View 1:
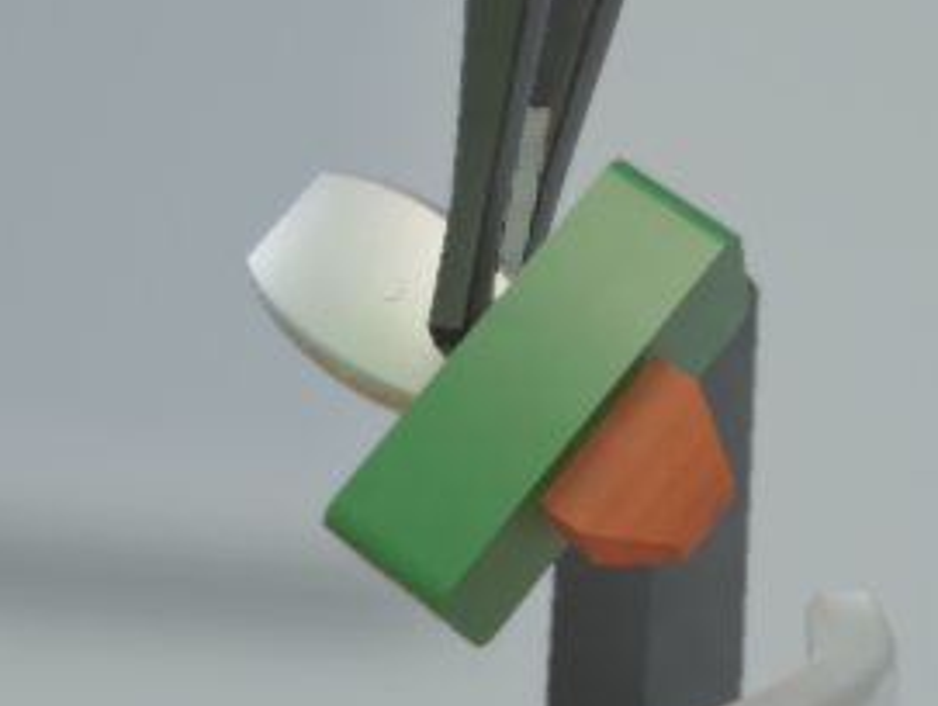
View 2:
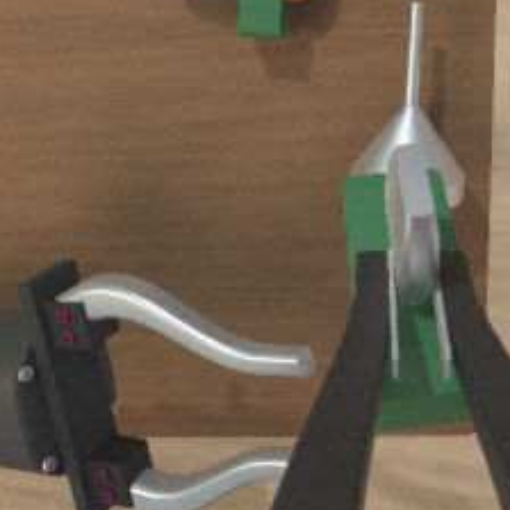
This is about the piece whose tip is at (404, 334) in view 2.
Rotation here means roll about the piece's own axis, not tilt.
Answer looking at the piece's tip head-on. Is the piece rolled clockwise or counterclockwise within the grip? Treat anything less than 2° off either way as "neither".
Clockwise
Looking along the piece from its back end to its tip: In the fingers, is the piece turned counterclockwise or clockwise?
Counterclockwise
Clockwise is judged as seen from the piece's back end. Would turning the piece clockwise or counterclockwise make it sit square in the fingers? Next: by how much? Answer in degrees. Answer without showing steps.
7° clockwise
